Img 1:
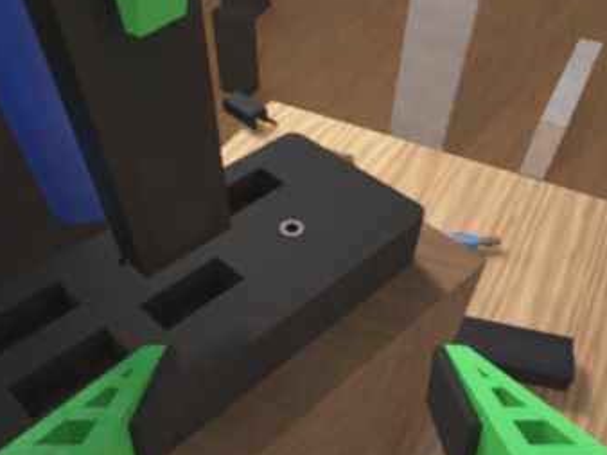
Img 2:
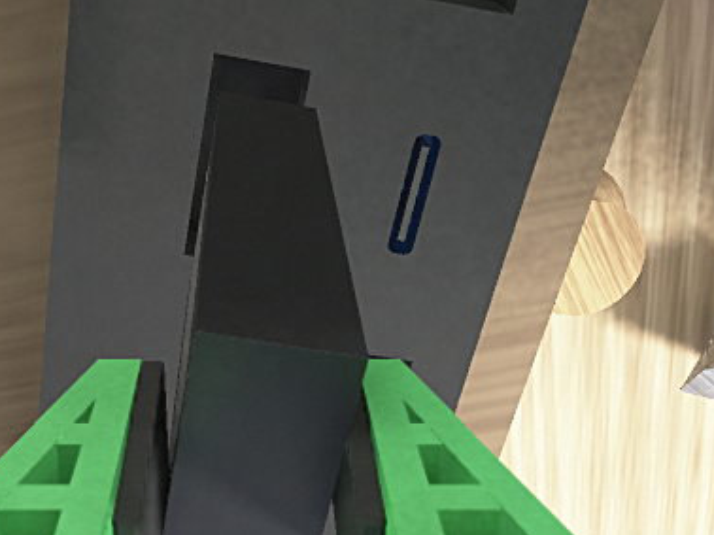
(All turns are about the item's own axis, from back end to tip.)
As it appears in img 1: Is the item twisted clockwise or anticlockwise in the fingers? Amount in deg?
Clockwise, 10°
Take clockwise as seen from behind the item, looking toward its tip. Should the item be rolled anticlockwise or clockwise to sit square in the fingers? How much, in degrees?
Anticlockwise, 10°
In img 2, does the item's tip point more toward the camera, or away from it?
Away
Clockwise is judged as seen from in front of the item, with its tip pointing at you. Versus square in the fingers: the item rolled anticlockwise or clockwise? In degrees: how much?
Anticlockwise, 10°
